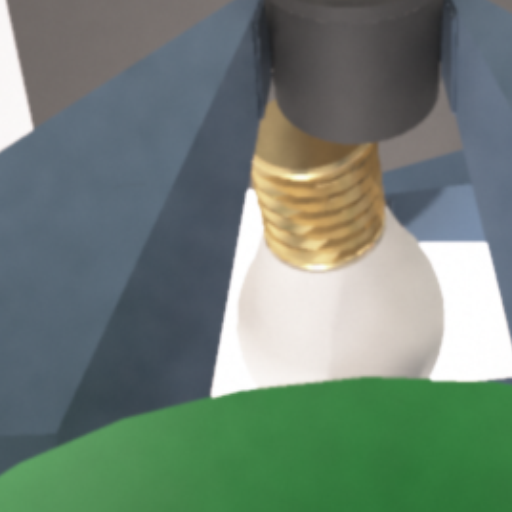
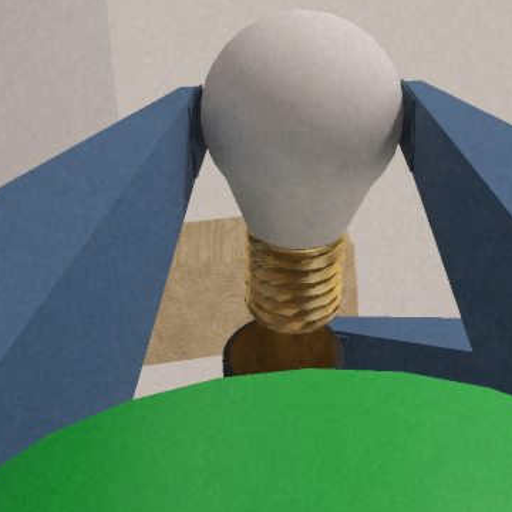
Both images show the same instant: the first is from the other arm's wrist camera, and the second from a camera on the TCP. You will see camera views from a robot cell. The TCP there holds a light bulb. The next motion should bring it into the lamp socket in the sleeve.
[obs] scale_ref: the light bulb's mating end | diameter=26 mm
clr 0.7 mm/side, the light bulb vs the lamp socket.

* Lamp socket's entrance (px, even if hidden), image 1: (356, 86)
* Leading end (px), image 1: (308, 126)
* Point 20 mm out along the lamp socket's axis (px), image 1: (359, 160)
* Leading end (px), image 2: (292, 302)
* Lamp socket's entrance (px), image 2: (283, 350)
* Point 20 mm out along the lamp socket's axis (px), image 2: (280, 282)
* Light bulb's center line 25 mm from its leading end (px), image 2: (296, 221)
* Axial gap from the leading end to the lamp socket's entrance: 7.5 mm
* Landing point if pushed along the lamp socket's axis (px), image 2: (293, 326)
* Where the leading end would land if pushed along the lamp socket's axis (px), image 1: (306, 97)
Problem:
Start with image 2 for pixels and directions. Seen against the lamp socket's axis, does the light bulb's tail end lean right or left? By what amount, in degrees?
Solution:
4° right
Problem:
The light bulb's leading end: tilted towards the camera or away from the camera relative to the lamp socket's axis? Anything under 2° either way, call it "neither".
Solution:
Away
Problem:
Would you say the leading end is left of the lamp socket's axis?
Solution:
No
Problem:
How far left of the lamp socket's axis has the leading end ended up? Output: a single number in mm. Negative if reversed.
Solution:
-2.9
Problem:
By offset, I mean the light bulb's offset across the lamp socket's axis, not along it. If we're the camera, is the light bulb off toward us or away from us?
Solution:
away from us
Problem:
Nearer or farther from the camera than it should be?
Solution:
farther
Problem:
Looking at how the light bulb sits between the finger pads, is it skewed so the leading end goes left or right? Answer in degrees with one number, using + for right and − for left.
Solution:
-4
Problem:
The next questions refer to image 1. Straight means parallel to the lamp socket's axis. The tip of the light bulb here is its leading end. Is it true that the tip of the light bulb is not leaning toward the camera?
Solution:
Yes
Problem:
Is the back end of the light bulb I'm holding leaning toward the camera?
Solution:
Yes.
